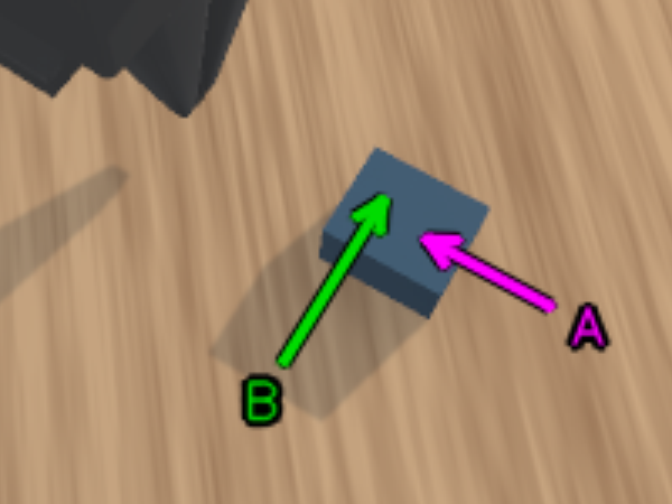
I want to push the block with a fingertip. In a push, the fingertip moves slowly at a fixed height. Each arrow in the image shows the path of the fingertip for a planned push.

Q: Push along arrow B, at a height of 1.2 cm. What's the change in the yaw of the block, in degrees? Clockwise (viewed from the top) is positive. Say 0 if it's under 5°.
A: 49
